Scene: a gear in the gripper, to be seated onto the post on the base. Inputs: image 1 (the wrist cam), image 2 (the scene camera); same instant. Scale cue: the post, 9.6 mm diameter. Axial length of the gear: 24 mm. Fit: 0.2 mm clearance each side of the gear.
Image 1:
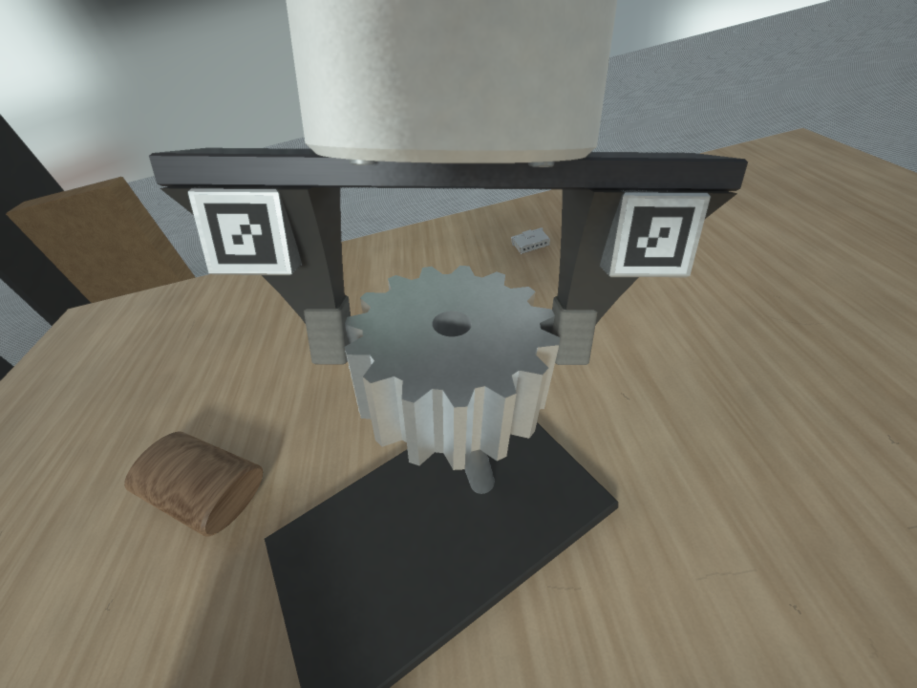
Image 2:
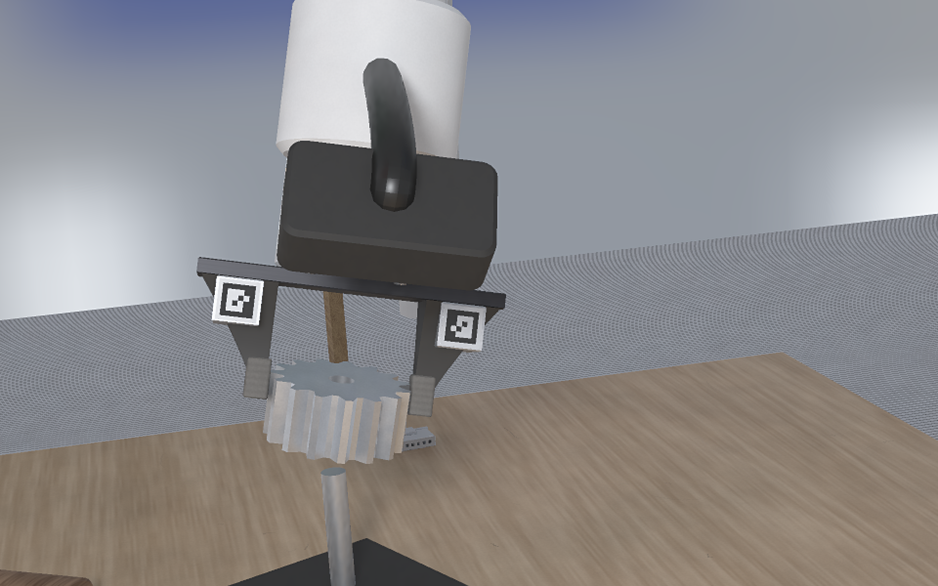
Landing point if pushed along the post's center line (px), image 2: (336, 475)
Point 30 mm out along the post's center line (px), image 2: (326, 396)
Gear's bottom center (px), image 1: (451, 387)
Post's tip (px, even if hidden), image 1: (458, 406)
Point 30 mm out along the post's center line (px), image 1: (435, 336)
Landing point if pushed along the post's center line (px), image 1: (461, 417)
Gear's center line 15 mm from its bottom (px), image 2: (338, 401)
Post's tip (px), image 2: (333, 471)
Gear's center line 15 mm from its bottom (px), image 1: (451, 349)
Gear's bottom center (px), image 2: (333, 439)

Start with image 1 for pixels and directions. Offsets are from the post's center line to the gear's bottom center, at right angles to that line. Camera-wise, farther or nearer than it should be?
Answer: Nearer

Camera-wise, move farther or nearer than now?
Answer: Farther

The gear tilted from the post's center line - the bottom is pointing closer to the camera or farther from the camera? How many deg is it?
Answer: 3.5 degrees farther

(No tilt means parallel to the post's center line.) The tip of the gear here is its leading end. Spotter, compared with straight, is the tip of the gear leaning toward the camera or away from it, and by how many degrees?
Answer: Away from the camera, 3.5°

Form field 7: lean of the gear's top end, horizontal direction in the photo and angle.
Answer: Right, 11.8°

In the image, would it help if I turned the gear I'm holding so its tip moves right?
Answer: Yes

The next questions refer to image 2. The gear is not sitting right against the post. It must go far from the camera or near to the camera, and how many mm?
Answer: Far from the camera, by 4.8 mm.
